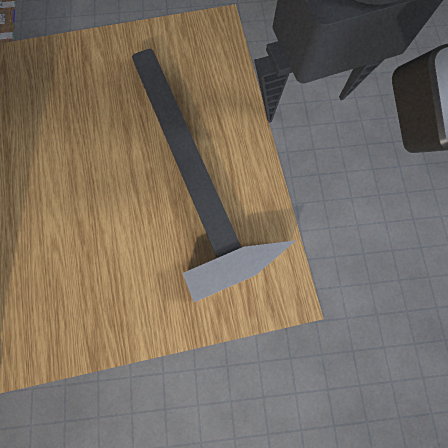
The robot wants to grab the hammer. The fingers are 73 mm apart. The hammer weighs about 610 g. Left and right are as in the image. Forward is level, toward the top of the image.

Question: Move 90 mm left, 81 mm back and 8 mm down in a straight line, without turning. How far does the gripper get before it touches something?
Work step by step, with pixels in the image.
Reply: Path of the gripper's tip: (305, 109) to (212, 190)
Height above the table: 47 mm to 39 mm
Nothing is in the way.
Answer: All the way
